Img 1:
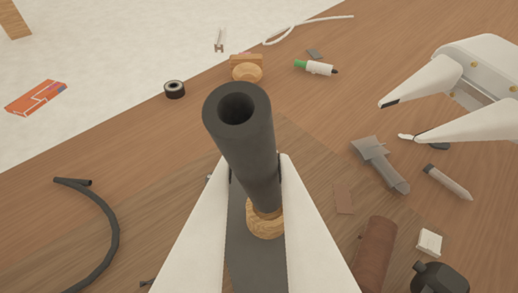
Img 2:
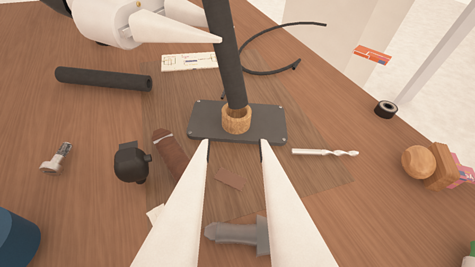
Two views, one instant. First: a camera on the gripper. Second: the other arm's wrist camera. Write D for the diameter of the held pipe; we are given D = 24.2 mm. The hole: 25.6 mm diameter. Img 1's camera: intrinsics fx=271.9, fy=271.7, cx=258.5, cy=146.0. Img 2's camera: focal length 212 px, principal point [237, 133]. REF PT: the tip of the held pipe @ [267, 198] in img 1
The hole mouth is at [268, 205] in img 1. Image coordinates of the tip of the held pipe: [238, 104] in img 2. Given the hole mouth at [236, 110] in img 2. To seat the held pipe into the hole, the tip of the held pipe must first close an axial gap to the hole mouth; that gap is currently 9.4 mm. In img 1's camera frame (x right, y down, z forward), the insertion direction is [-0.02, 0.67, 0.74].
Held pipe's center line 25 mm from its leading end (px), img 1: [264, 190]
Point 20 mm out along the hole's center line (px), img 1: [269, 192]
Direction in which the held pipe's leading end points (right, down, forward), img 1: [0.11, 0.40, 0.91]
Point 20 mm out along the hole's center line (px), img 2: [237, 97]
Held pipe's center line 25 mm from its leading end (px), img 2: [234, 84]
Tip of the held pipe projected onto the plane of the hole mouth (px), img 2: [238, 110]
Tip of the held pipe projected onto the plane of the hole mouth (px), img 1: [266, 204]

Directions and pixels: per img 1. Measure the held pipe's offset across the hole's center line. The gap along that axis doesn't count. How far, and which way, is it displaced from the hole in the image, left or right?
1 mm left

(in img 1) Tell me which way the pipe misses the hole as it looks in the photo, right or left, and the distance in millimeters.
Left, 1 millimeter

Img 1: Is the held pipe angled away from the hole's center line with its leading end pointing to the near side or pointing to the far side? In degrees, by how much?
Far side, 19°

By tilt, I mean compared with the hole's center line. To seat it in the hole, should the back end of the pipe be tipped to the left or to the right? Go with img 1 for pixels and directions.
right

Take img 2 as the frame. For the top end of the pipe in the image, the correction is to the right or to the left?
right

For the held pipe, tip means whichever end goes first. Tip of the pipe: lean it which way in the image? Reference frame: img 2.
Left
